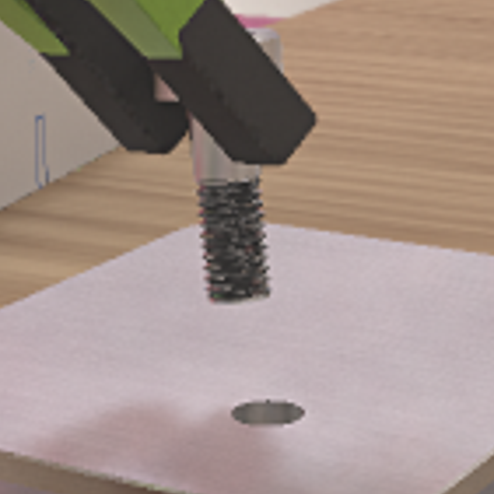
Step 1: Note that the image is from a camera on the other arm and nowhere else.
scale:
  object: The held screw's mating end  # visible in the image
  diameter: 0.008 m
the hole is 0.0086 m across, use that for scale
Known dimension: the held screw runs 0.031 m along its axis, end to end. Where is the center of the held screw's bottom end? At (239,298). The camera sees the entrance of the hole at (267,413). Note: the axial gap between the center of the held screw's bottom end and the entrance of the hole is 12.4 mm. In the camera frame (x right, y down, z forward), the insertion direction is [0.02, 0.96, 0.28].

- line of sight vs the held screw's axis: 78 degrees
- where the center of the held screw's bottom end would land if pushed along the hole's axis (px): (240,397)
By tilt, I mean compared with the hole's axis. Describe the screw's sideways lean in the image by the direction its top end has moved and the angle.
Left, 4°
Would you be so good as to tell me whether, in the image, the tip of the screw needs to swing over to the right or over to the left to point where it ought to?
It needs to swing 4° over to the left.
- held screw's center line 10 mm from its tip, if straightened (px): (237,215)
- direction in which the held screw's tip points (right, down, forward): [0.10, 0.98, 0.17]
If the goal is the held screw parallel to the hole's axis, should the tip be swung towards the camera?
no
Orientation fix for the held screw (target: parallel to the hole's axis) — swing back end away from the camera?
no
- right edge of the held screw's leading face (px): (271,295)
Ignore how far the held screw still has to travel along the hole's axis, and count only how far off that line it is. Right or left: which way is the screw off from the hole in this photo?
It's off to the left.
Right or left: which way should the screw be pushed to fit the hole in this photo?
It should be pushed to the right.
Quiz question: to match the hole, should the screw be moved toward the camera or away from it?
Toward it
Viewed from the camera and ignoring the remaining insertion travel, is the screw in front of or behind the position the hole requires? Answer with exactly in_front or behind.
behind
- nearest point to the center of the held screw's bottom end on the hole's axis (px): (266,311)
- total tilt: 7 degrees
